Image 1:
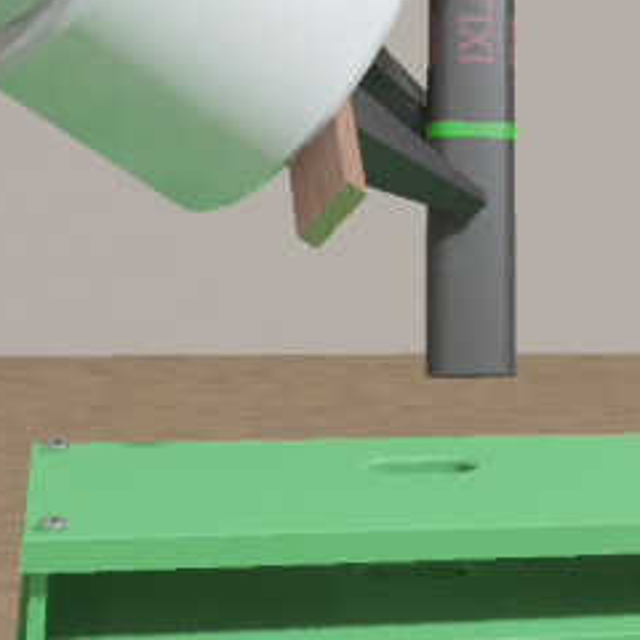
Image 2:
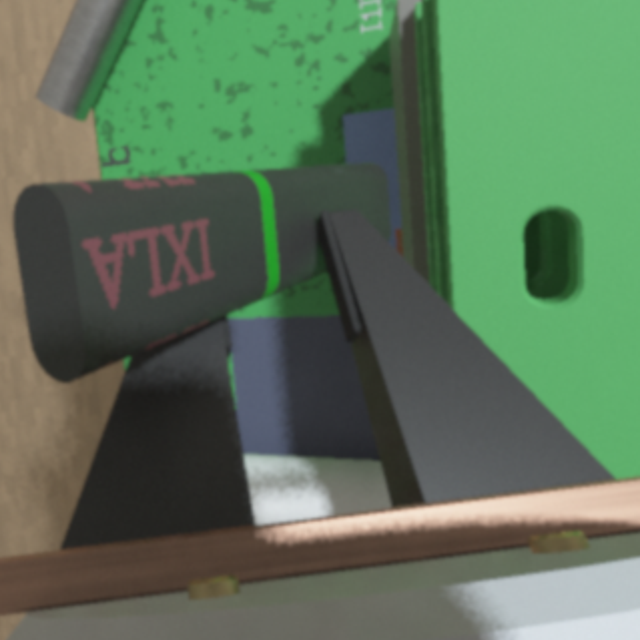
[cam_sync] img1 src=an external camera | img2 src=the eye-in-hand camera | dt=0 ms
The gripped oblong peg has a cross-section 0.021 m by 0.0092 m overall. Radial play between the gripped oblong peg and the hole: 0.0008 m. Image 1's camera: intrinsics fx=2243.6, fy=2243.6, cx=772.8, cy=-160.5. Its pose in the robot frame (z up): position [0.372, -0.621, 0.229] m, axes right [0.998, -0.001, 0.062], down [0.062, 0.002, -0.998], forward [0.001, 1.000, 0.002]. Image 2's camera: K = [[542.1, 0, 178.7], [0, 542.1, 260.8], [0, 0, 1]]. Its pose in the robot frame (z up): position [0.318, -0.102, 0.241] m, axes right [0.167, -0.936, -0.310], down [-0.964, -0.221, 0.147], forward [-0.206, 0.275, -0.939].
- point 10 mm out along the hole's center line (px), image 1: [423, 417]
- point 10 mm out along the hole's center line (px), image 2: [566, 264]
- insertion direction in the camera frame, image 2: [0.31, -0.15, 0.94]
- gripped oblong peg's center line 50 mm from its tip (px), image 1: [470, 160]
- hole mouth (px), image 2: [551, 258]
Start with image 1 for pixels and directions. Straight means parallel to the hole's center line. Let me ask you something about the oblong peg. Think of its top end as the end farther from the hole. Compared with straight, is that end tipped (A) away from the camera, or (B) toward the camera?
A
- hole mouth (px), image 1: [420, 464]
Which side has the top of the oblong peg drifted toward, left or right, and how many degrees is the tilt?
Left, 3°
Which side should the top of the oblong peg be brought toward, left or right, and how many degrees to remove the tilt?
Right, 3°
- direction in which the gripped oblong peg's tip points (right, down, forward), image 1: [0.04, 0.94, -0.34]
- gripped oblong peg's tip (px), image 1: [470, 375]
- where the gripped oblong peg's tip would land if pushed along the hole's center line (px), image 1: [468, 414]
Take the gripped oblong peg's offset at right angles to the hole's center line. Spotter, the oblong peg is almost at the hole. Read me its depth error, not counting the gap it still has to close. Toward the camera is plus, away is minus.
-41 mm
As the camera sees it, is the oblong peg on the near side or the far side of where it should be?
the far side
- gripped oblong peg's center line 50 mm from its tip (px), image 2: [265, 232]
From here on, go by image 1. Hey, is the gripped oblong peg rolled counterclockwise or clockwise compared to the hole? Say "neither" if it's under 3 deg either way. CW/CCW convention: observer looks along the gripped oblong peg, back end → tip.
neither
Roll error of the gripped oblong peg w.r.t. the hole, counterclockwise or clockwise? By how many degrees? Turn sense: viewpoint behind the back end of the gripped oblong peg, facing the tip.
0 deg
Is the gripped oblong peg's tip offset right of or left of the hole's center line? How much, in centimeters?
right, 1.0 cm
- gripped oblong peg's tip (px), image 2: [369, 207]
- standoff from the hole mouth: 0.9 cm
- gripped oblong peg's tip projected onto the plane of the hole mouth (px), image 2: [369, 205]
